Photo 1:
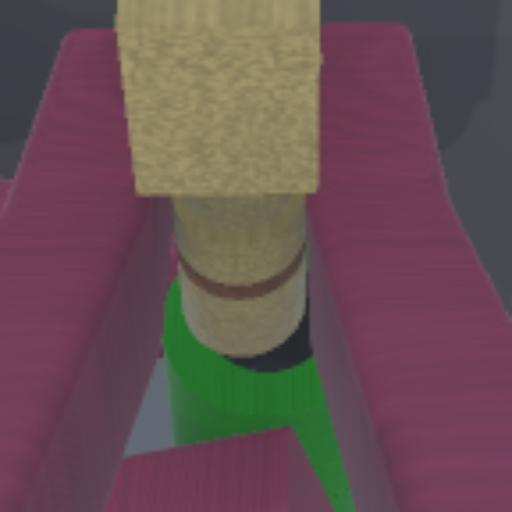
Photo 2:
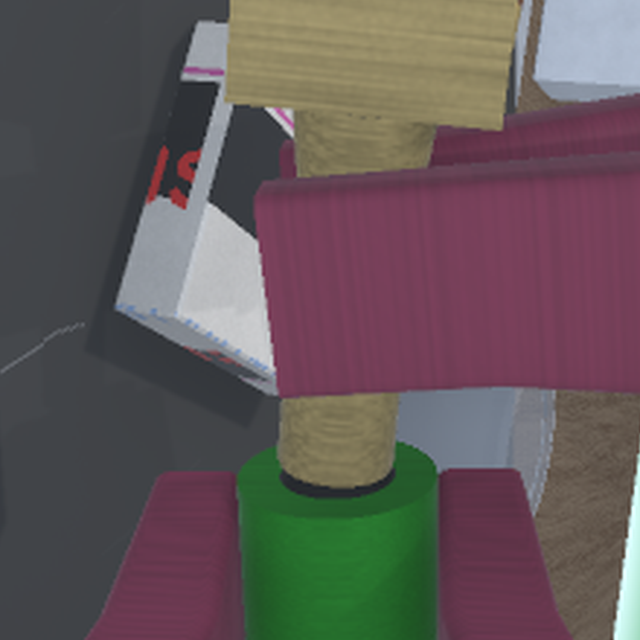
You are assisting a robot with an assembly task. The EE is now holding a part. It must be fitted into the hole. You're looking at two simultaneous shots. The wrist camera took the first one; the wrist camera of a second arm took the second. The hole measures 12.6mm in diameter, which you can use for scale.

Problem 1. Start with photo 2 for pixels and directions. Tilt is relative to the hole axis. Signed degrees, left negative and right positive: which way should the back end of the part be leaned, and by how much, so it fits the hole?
-6°

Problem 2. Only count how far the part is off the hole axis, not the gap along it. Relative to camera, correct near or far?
Far

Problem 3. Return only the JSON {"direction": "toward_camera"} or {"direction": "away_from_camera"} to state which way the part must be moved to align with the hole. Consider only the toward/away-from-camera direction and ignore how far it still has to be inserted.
{"direction": "away_from_camera"}
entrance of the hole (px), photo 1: [269, 315]
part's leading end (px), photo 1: [244, 300]
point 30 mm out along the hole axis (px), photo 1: [261, 107]
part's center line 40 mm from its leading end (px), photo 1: [232, 42]
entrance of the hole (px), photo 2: [337, 473]
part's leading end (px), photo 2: [335, 463]
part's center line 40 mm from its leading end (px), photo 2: [368, 86]
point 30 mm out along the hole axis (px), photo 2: [330, 204]
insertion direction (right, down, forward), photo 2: [0.00, 0.96, 0.29]
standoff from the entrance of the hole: 2 mm
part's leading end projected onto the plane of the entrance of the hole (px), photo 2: [335, 483]
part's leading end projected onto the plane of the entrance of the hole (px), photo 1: [245, 315]

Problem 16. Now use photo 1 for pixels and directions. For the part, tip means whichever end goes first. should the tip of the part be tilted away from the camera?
no

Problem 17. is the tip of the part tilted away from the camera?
yes
